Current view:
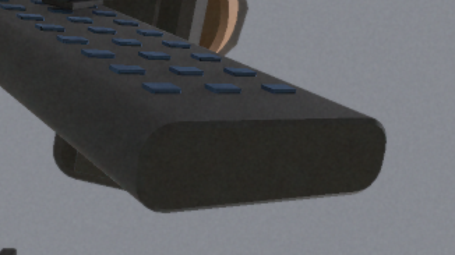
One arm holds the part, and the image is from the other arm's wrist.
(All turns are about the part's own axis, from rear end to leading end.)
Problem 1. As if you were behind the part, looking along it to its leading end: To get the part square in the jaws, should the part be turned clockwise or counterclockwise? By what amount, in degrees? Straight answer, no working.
counterclockwise, 5°
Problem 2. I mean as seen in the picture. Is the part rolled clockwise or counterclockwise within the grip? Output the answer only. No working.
counterclockwise
